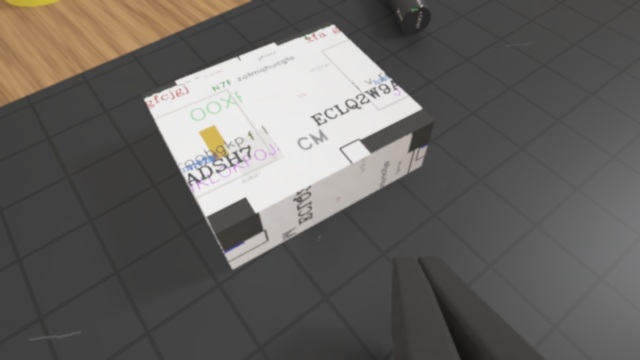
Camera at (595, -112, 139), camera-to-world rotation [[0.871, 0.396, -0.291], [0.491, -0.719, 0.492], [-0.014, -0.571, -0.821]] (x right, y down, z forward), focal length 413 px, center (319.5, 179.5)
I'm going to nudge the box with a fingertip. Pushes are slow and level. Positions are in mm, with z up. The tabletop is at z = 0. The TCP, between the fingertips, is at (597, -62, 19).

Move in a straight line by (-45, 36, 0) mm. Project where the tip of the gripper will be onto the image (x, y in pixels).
(339, 151)

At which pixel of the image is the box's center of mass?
(286, 131)

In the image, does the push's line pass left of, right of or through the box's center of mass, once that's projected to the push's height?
Right of it

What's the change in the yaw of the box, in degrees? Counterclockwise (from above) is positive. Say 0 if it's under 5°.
8

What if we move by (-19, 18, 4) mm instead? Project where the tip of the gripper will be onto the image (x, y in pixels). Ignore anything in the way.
(382, 212)

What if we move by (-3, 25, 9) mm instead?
(440, 207)

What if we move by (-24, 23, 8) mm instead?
(379, 187)

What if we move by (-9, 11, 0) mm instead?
(402, 250)
